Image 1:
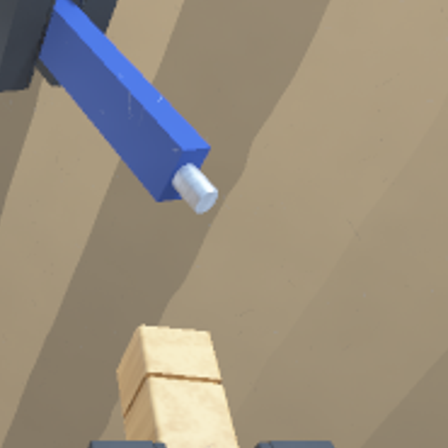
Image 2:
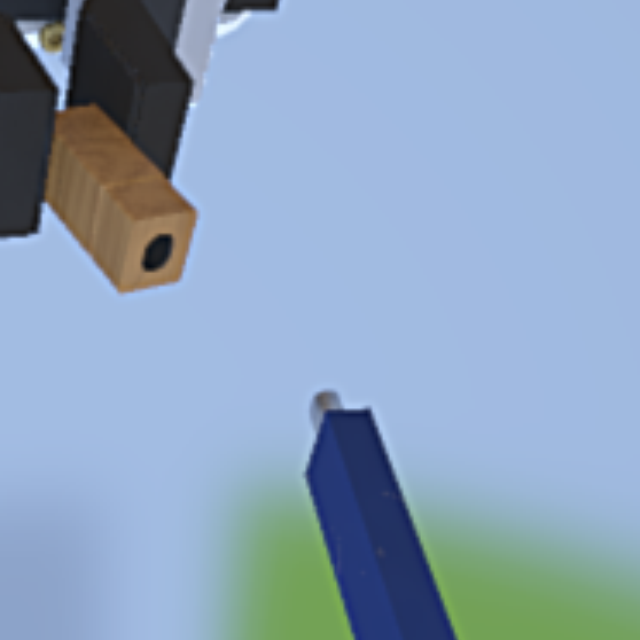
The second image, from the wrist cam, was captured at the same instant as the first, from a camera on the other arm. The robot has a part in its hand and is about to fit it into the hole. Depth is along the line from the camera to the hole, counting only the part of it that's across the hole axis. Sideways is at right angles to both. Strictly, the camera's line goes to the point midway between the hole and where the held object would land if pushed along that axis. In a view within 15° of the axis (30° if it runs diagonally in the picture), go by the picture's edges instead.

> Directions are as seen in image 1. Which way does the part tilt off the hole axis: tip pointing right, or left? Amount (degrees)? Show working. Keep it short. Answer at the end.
Tip at [206, 202]
30 mm back along its center line: [97, 78]
If it were straight, that would be at [170, 76]
The difference has a component of 70.9 px left
At about 6.98 px/mm, that's 70.9 / 6.98 = 10.2 mm
Its tail end leans asin(10.2 / 30) = 20° that way, so its tip points right
Final answer: right, 20 degrees

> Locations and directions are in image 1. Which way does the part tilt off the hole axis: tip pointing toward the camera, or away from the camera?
away

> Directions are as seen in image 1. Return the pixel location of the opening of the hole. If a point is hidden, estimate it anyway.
[161, 353]

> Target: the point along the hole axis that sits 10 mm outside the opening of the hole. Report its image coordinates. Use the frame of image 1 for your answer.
[149, 291]

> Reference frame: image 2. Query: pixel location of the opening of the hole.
[157, 252]

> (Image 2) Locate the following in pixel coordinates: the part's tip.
[323, 403]

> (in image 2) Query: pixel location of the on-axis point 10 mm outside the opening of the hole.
[205, 307]

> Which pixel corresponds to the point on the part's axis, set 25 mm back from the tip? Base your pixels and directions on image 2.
[388, 598]

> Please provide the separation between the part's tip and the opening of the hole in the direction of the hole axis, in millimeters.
22.6 mm

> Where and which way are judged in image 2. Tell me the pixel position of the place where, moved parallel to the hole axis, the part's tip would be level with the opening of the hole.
[208, 276]

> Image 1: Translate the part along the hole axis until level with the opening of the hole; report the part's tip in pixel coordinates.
[245, 334]
